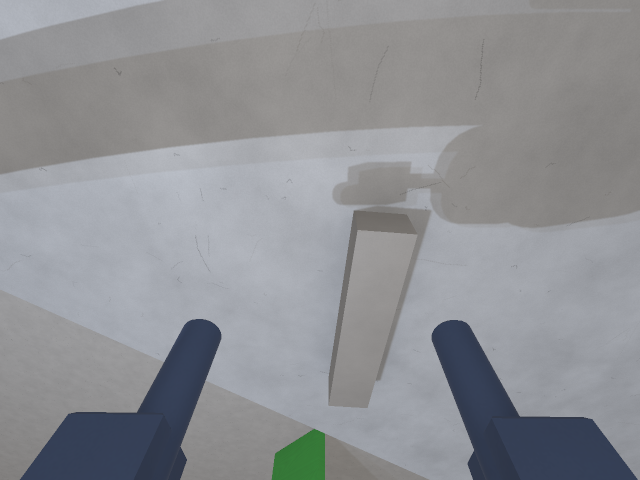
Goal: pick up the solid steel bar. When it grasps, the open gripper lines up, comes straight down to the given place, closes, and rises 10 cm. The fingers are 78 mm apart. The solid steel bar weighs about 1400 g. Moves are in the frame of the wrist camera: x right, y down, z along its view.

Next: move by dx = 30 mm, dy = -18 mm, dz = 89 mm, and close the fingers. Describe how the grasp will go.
It swings in the fingers, since they grip too far from its center of mass.

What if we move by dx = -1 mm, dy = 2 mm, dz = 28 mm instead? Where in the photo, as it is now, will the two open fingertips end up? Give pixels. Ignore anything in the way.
(241, 317) and (406, 317)

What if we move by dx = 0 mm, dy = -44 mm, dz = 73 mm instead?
(261, 223) and (385, 223)

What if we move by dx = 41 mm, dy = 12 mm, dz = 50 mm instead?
(328, 323) and (471, 324)

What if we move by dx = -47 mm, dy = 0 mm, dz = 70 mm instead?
(184, 295) and (310, 295)
